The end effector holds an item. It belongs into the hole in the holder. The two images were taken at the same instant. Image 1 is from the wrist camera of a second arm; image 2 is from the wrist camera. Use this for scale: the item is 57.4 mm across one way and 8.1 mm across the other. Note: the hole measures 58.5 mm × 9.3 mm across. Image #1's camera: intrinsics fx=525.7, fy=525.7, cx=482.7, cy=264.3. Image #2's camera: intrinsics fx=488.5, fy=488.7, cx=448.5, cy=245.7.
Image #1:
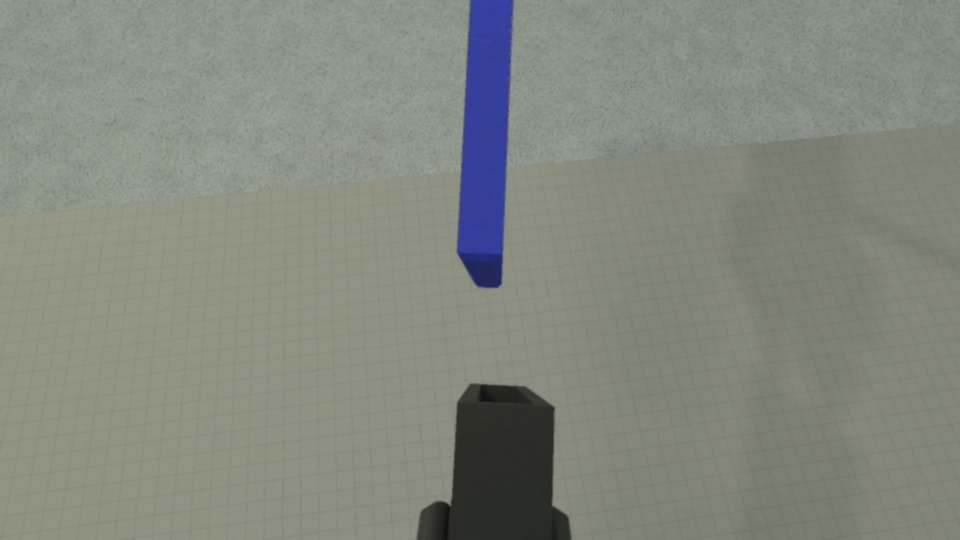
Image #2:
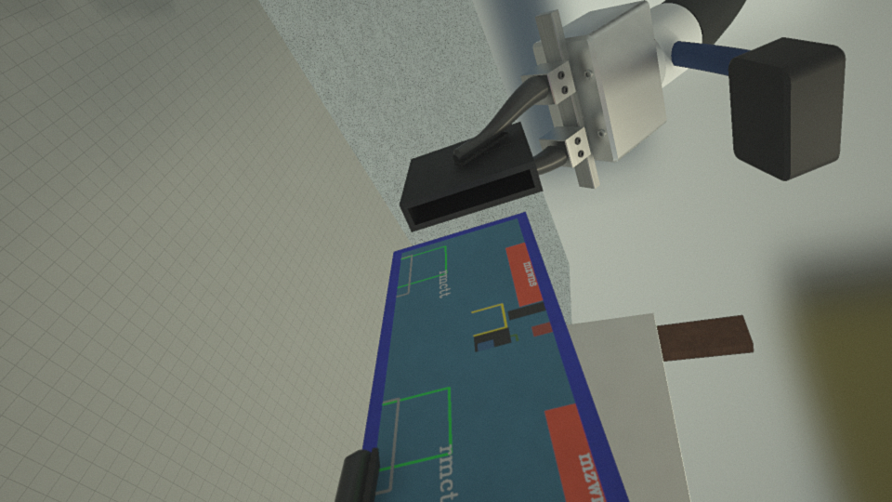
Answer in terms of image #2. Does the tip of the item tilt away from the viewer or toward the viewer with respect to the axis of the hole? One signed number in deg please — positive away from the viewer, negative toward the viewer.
1
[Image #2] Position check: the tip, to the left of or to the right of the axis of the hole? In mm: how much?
4.2 mm left
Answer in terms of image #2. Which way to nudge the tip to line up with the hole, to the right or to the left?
right
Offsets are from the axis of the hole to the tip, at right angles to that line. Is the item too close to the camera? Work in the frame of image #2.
No.
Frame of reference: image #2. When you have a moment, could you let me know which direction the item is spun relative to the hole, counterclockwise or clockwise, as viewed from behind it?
Clockwise
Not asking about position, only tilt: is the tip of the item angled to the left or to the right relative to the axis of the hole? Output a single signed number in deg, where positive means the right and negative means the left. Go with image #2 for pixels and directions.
-3
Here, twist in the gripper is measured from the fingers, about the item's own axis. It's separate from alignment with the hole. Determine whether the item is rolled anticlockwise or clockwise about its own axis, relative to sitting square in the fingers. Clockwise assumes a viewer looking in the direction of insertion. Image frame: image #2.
anticlockwise
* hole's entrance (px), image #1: (500, 391)
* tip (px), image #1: (484, 277)
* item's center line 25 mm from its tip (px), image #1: (488, 175)
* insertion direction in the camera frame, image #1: [-0.05, 0.98, -0.18]
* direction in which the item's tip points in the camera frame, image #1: [-0.05, 0.99, -0.13]
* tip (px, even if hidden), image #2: (461, 238)
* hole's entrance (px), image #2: (470, 198)
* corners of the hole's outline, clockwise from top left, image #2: (407, 208), (529, 169), (535, 187), (414, 225)
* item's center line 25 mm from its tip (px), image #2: (463, 270)
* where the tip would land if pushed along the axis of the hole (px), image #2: (461, 211)
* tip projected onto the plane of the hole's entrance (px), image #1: (478, 389)
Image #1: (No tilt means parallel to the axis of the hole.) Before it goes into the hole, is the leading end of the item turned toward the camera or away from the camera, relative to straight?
away
